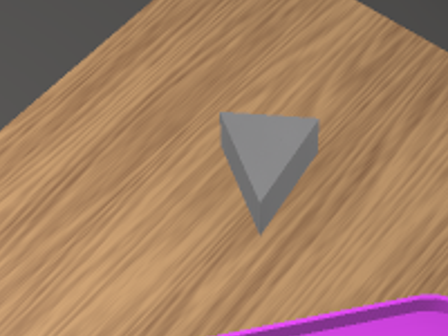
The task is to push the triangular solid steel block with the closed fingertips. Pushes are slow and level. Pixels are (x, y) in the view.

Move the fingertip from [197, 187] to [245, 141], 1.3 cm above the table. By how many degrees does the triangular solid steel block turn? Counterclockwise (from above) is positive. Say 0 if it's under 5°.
-38
